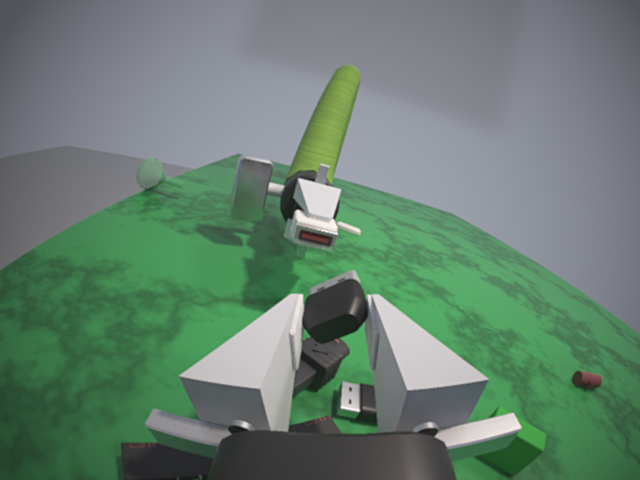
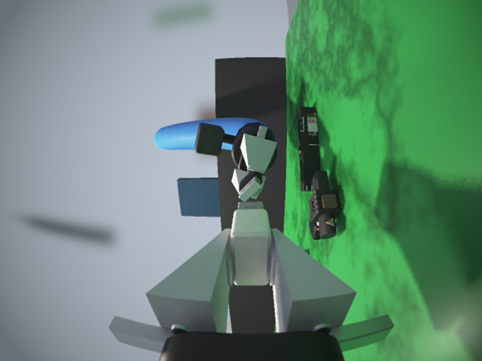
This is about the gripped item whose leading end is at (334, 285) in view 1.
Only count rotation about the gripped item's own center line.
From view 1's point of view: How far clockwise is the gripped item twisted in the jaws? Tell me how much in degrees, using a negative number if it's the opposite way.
-27
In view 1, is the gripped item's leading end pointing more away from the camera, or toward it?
away
